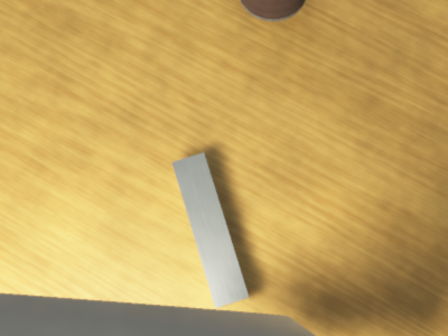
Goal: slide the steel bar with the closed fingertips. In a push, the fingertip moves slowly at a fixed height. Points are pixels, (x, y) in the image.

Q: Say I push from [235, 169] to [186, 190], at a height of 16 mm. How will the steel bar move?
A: It slides, and turns counterclockwise by about 25° (seen from above).

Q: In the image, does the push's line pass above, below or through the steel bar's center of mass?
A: Above it

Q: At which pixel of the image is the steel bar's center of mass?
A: [210, 230]

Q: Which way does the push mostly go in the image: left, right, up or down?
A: left
